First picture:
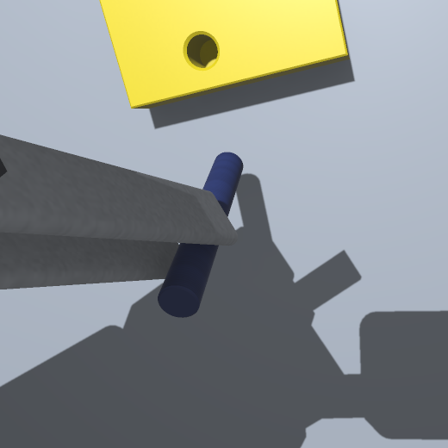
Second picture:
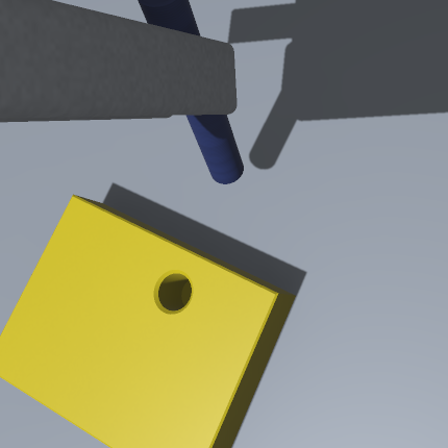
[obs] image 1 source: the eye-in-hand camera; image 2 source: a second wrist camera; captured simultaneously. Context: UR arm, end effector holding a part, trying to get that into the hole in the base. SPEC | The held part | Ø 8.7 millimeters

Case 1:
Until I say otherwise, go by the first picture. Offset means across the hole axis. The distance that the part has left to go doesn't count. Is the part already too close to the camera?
Yes
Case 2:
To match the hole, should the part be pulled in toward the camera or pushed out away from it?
Pushed out
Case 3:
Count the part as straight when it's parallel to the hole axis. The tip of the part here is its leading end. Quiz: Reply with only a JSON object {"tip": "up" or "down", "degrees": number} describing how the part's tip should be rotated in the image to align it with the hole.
{"tip": "down", "degrees": 20}
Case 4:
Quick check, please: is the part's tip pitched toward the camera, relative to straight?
No
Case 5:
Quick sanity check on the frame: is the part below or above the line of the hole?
Below
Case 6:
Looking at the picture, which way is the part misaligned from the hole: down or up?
Down
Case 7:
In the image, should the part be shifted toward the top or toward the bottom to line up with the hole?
Toward the top
